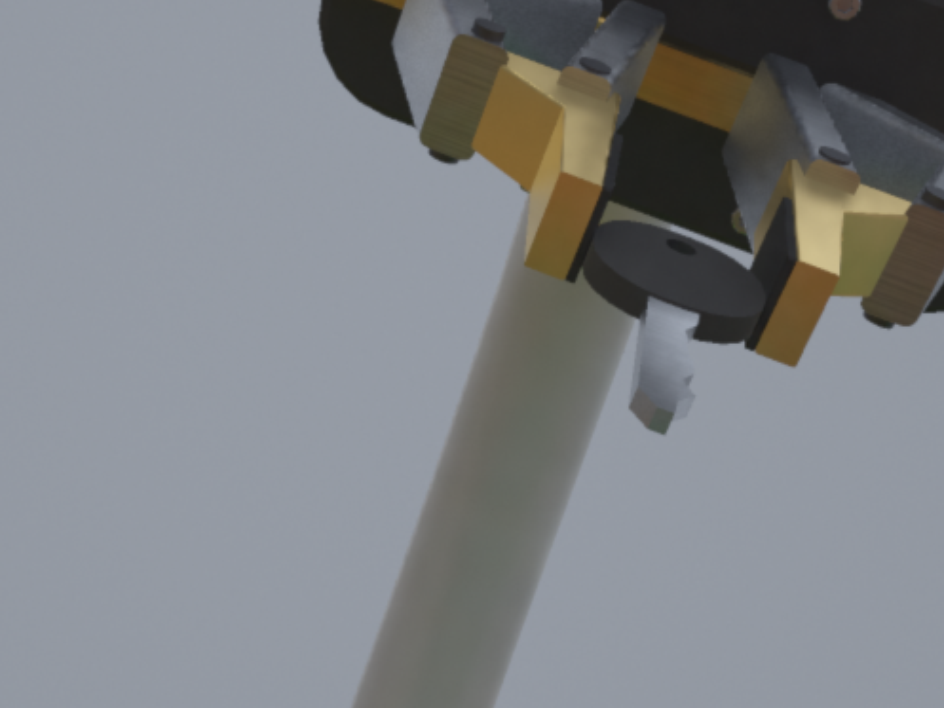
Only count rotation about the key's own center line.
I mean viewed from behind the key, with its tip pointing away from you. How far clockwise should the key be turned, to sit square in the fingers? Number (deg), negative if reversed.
-1
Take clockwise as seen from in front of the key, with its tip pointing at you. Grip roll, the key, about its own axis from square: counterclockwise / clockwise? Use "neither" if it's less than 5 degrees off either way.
neither
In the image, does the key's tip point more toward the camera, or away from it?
Toward
